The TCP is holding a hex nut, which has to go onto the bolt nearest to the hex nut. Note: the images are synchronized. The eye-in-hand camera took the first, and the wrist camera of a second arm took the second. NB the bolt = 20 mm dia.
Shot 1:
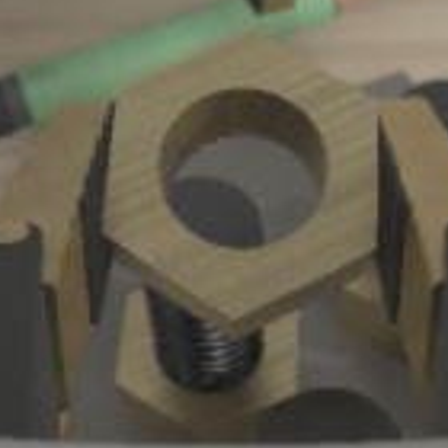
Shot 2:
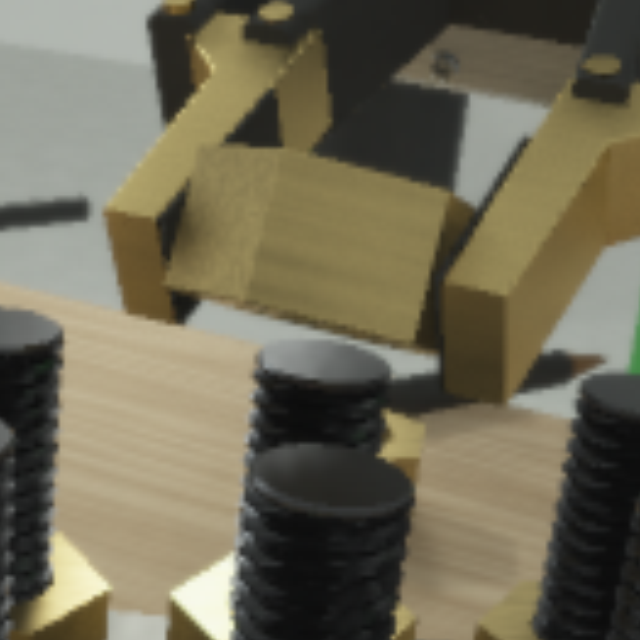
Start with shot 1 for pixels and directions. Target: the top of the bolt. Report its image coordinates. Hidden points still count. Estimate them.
(198, 224)
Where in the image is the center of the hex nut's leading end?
(243, 205)
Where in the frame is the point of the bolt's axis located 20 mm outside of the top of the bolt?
(190, 139)
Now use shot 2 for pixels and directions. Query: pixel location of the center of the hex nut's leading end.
(317, 326)
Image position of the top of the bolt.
(332, 474)
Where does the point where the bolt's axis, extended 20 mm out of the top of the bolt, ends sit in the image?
(353, 305)
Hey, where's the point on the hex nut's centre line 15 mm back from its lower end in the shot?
(348, 201)
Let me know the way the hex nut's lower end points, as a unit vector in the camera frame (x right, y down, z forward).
[-0.24, 0.97, 0.02]
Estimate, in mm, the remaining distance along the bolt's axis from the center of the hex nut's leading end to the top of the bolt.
14.3 mm
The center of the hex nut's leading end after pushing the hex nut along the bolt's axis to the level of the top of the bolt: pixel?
(303, 440)
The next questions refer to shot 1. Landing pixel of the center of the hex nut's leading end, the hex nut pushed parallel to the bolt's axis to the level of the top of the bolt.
(244, 262)
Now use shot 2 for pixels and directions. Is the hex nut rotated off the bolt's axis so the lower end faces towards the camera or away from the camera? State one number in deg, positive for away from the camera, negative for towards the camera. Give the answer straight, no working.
-19
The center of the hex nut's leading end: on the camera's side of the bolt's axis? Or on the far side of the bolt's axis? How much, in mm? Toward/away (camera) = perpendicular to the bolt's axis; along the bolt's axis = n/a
far side, 9.2 mm
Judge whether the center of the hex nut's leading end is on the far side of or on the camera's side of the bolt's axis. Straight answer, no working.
far side
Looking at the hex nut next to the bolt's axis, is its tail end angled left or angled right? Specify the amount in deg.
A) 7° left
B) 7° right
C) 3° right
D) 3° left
B
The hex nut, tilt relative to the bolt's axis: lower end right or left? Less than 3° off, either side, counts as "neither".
left
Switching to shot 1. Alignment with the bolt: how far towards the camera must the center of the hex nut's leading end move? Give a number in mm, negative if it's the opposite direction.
-7.5
